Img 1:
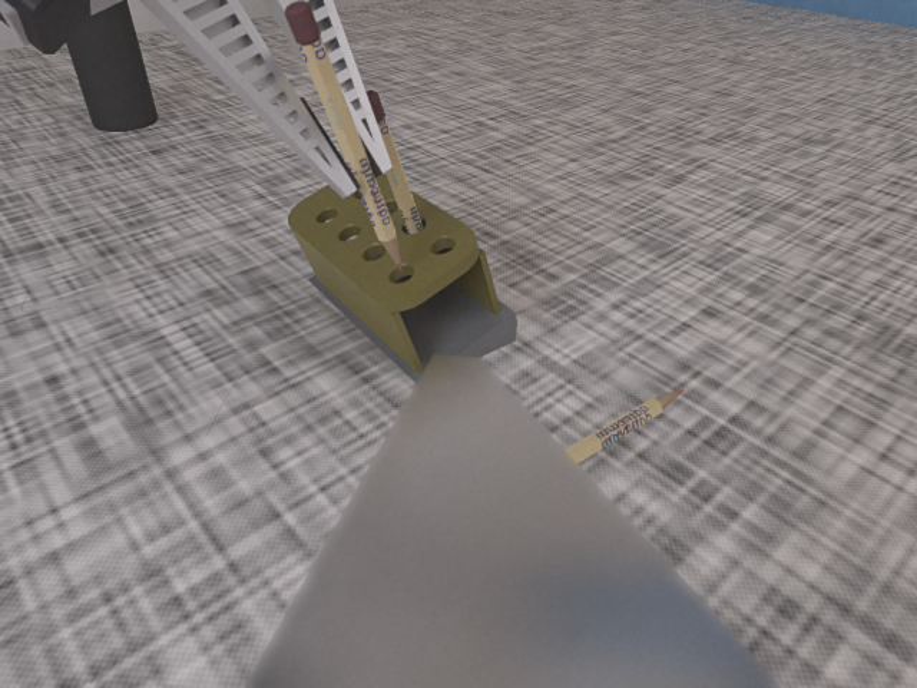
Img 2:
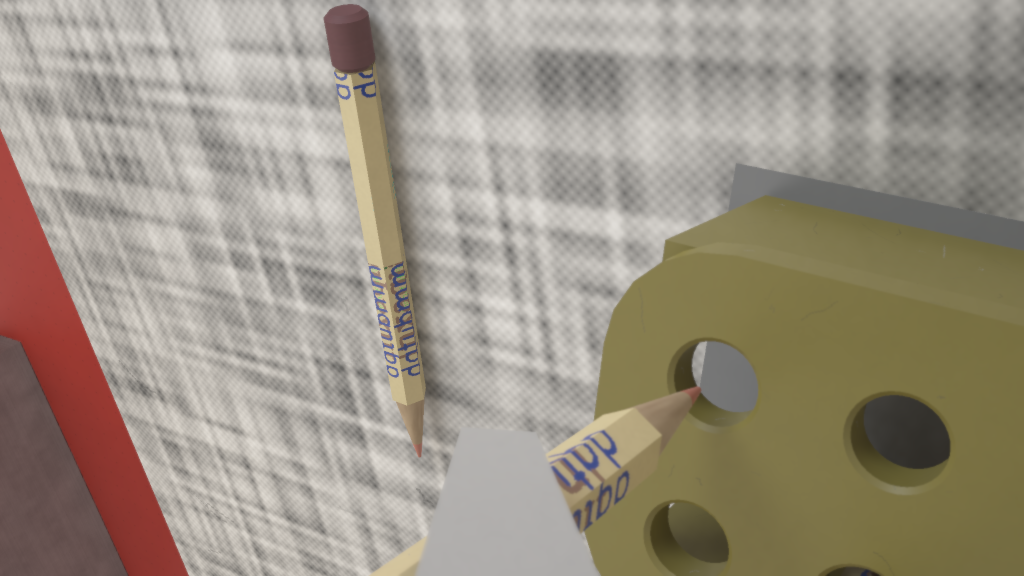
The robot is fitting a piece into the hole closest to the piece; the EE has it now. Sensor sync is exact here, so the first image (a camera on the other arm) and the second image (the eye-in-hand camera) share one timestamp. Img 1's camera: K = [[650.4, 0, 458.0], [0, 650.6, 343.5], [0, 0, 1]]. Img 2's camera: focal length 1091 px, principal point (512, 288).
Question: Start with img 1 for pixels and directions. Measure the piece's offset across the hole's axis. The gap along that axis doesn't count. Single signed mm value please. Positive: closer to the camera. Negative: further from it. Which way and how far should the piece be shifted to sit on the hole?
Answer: -0.9
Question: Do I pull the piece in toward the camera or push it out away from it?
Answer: Push it out away from the camera, 0.9 mm.
